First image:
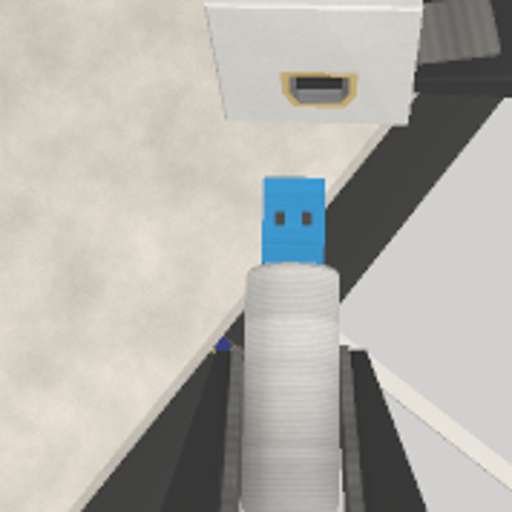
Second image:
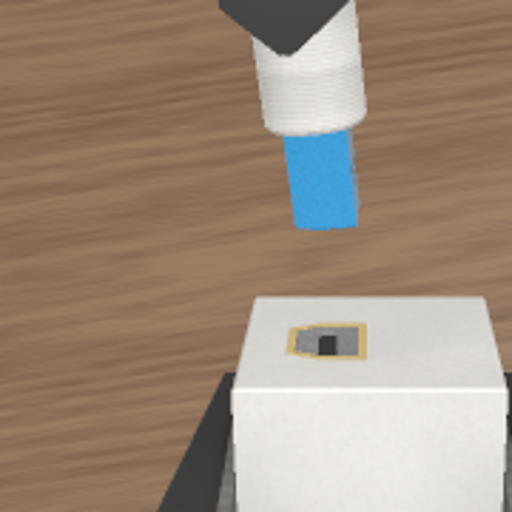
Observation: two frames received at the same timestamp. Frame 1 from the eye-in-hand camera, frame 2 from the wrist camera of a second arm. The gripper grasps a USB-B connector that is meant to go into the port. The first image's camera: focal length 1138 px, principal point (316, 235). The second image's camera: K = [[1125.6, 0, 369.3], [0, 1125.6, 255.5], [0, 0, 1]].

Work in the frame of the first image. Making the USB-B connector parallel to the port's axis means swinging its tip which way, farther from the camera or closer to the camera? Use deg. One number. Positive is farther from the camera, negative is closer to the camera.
6
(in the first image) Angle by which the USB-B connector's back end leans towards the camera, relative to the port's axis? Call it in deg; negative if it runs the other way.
-6
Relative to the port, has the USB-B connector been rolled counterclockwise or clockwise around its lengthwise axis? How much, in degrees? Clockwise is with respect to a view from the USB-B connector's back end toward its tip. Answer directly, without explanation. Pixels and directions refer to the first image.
Clockwise, 2°
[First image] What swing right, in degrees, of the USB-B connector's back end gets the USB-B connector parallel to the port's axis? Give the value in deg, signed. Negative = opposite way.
-1
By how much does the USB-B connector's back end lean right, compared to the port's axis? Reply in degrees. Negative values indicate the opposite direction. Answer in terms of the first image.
1
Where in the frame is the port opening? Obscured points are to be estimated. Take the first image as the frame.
(319, 90)
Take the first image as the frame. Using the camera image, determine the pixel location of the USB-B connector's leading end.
(293, 185)
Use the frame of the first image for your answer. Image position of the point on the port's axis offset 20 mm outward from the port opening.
(315, 223)
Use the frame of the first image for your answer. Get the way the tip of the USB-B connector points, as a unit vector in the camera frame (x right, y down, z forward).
[0.01, -0.96, 0.27]
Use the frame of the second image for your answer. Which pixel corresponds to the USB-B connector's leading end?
(328, 218)
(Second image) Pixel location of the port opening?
(327, 340)
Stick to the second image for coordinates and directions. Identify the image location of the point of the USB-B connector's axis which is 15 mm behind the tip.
(312, 96)
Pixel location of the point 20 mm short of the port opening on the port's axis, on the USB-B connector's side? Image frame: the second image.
(325, 183)
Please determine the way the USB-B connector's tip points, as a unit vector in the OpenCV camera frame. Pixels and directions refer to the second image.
[0.10, 0.92, 0.37]
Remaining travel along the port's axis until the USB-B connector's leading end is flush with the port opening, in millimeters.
15 mm
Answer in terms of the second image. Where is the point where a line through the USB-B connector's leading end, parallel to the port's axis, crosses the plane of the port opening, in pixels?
(329, 330)
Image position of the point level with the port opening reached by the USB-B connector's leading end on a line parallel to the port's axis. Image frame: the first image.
(297, 89)
